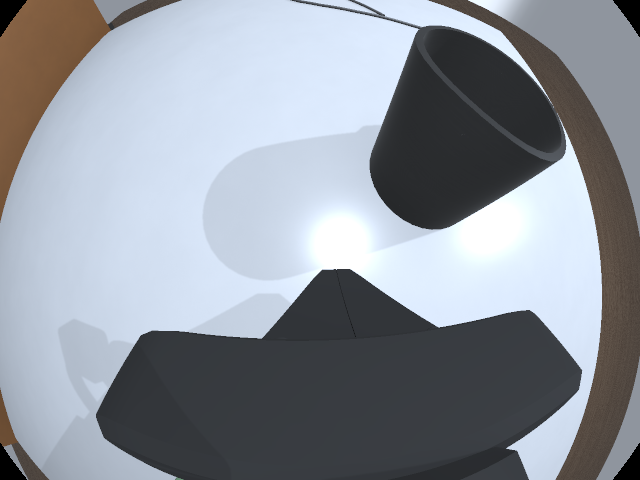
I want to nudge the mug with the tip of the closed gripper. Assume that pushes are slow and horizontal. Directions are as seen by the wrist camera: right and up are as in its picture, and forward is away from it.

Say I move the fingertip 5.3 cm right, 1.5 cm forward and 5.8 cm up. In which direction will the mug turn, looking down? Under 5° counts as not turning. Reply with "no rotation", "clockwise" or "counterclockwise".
no rotation
